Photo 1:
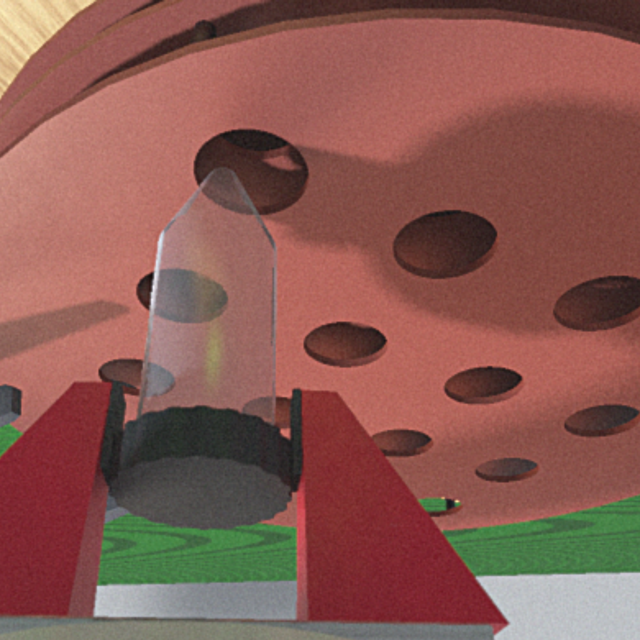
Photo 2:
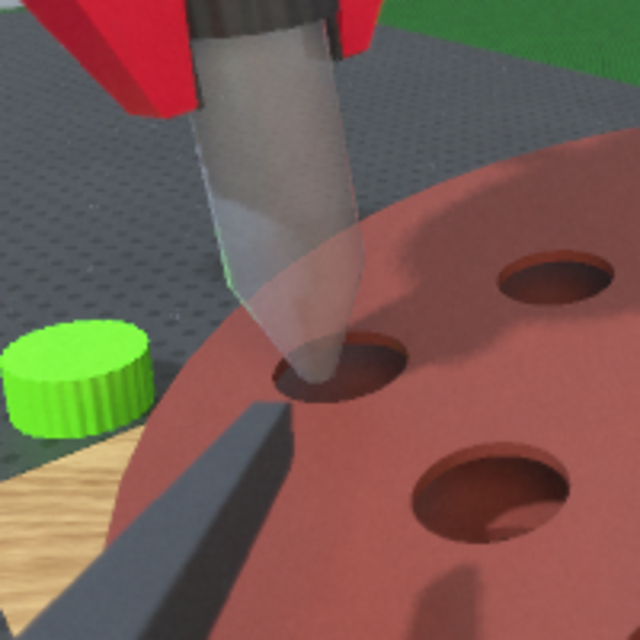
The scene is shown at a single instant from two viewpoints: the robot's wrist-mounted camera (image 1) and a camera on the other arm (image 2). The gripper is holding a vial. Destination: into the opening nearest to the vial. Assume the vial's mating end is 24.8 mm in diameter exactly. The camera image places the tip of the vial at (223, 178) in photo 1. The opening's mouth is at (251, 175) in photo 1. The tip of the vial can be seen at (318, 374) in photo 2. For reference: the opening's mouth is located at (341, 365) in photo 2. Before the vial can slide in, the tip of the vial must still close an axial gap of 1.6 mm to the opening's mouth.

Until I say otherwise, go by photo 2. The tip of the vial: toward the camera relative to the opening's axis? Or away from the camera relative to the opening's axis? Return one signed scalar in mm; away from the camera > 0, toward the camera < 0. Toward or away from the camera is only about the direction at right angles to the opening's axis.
-4.3
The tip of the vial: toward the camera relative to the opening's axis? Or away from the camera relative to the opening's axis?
Toward
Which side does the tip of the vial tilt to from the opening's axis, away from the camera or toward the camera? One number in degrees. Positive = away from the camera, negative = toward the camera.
-3.8
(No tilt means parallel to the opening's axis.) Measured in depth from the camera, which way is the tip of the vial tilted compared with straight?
Toward the camera
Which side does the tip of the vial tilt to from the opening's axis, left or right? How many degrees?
0.1 degrees right
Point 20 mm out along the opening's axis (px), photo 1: (244, 243)
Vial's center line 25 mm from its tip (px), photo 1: (217, 261)
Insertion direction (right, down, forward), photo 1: [0.04, -0.88, 0.48]
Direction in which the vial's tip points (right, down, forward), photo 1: [0.00, -0.85, 0.52]
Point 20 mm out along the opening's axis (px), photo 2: (324, 276)
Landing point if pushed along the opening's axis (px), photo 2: (319, 381)
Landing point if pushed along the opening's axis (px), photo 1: (223, 173)
